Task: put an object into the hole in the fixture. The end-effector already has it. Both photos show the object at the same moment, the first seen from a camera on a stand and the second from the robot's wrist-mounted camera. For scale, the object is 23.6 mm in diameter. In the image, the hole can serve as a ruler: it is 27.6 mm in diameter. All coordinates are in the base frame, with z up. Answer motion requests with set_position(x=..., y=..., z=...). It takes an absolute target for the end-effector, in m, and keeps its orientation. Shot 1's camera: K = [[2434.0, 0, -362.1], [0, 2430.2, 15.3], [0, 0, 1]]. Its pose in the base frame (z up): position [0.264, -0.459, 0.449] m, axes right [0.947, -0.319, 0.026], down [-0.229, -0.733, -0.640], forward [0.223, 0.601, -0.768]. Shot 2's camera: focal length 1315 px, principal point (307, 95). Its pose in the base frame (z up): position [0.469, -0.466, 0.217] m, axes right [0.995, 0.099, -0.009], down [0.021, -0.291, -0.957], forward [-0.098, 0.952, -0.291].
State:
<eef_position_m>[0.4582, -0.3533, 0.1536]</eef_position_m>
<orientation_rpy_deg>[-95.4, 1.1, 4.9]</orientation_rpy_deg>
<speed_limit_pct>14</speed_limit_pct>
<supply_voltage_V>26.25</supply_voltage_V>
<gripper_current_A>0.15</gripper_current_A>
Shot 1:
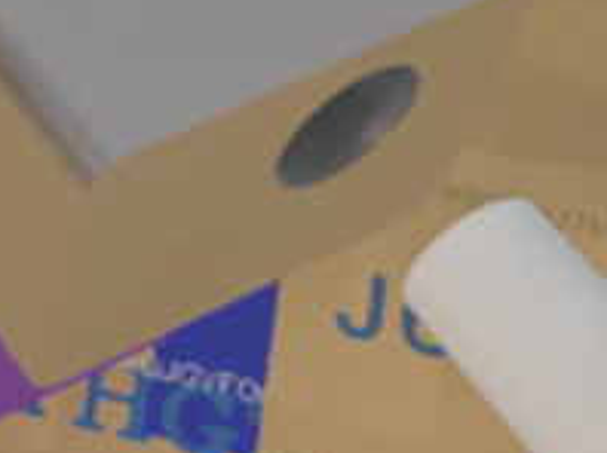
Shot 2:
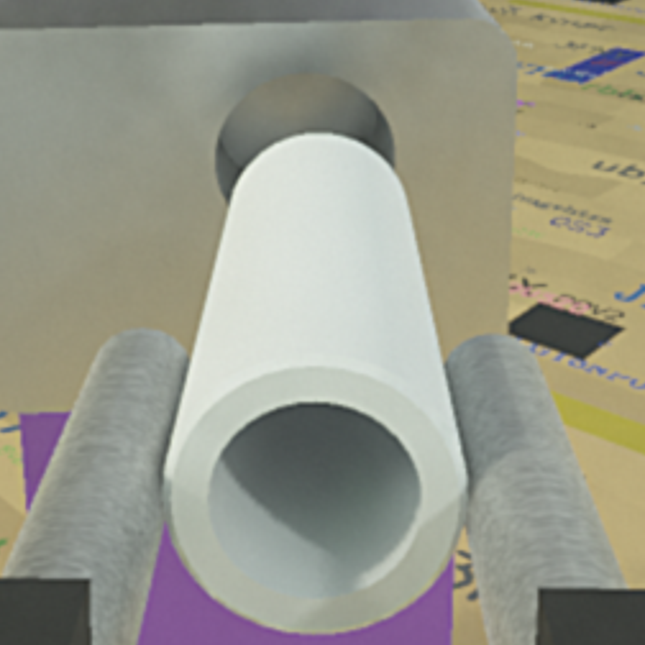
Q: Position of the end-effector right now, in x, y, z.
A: [0.4582, -0.3533, 0.1536]
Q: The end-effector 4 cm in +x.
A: set_position(x=0.4982, y=-0.3533, z=0.1536)
